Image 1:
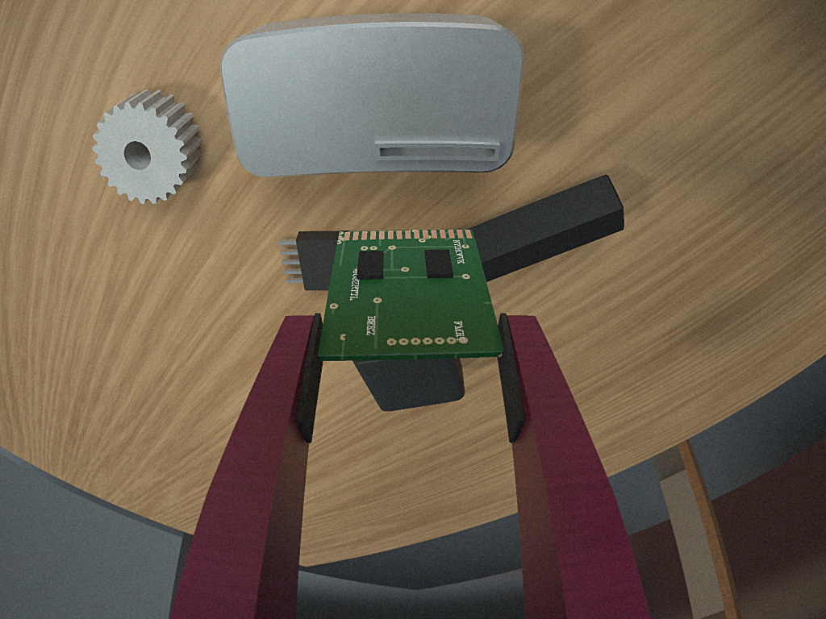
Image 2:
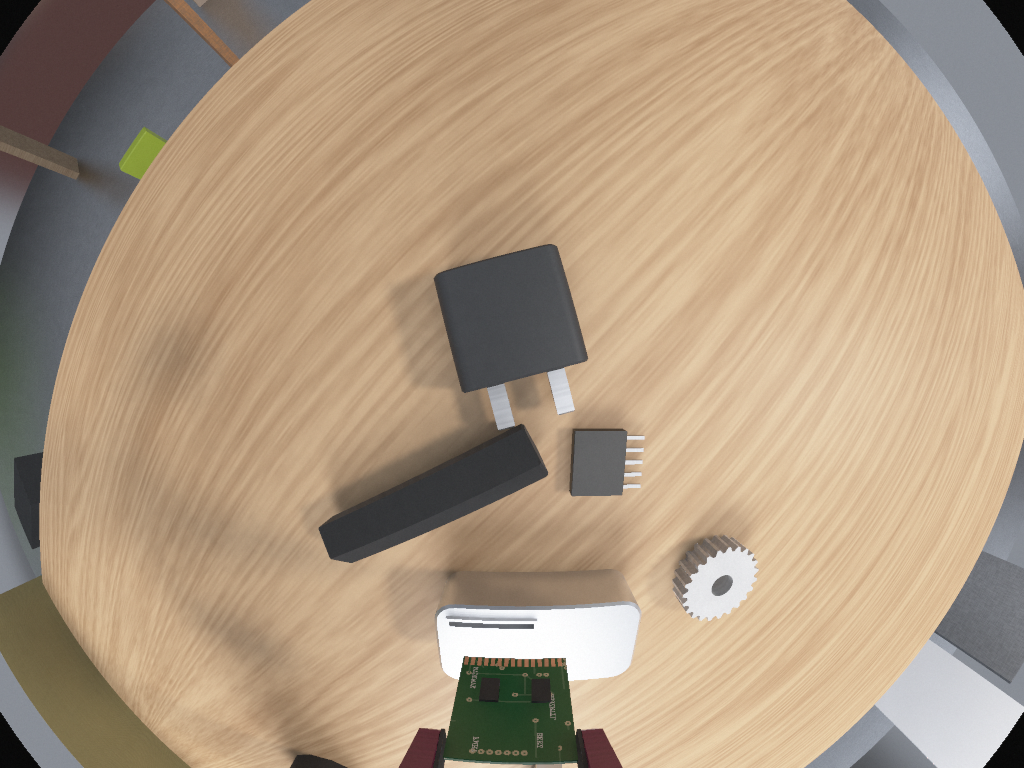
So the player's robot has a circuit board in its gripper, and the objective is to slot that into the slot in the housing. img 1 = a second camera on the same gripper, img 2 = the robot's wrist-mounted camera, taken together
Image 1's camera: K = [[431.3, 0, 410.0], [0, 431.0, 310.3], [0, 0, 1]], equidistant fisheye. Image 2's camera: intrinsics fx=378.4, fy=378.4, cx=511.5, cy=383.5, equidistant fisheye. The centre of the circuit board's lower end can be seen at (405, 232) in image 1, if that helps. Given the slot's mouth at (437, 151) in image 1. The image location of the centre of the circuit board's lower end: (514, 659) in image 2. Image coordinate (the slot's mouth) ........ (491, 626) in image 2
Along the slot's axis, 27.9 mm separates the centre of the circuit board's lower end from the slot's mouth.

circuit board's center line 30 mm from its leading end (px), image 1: (409, 320)
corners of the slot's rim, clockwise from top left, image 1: (379, 147), (495, 148), (494, 157), (379, 156)
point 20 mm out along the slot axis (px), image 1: (443, 184)
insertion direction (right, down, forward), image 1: [-0.02, -0.70, 0.71]
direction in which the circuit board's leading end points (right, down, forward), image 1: [-0.03, -0.67, 0.74]
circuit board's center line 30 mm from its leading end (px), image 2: (511, 736)
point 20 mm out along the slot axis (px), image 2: (487, 660)
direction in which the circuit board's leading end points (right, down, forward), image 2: [0.03, -0.08, 1.00]
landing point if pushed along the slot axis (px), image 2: (515, 609)
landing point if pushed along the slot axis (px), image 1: (405, 178)

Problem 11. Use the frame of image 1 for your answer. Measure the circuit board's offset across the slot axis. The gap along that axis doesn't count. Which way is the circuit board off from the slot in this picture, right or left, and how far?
Left, 9.8 mm

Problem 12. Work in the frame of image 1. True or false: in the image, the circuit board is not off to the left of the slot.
False

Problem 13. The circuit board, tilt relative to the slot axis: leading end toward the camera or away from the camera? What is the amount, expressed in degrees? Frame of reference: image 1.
away, 2 deg

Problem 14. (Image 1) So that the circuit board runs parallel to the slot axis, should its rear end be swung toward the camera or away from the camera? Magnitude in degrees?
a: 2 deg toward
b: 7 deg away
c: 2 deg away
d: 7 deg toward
c

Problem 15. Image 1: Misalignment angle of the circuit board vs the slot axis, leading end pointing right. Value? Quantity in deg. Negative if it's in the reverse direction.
-1

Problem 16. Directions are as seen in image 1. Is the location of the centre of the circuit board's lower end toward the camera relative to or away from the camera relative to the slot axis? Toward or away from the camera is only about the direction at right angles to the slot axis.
away

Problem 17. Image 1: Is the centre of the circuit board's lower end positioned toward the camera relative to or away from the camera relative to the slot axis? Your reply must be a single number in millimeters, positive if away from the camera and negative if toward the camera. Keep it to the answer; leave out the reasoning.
7.6
